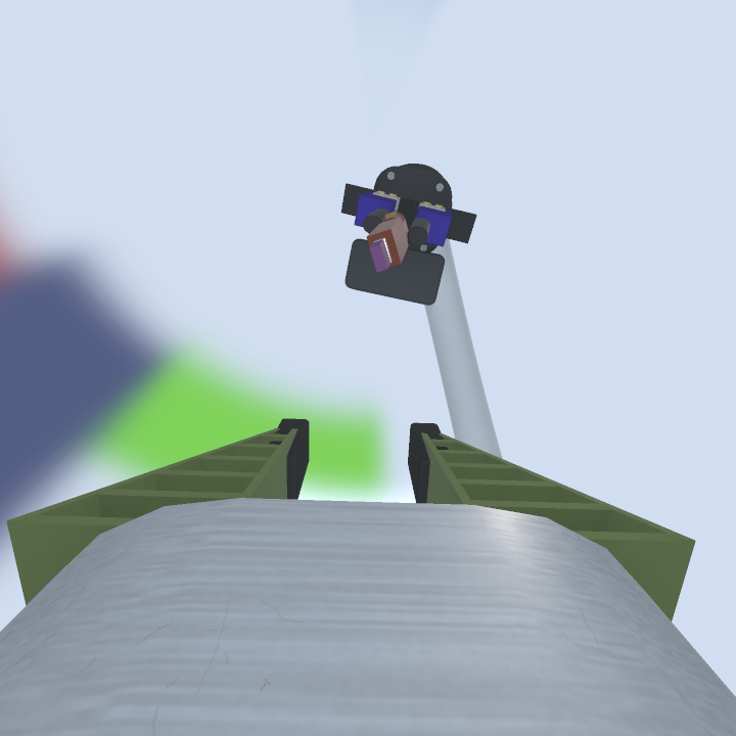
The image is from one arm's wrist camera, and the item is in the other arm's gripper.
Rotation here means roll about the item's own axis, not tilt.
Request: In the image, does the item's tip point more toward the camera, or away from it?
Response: Toward

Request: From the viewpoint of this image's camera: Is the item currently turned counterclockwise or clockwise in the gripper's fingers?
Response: Counterclockwise

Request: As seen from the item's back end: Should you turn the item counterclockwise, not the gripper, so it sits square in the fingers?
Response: Yes

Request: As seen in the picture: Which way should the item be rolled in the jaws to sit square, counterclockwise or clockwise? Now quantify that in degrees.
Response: Clockwise, 30°

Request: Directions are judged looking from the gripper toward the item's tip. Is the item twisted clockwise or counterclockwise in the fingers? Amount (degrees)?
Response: Clockwise, 30°
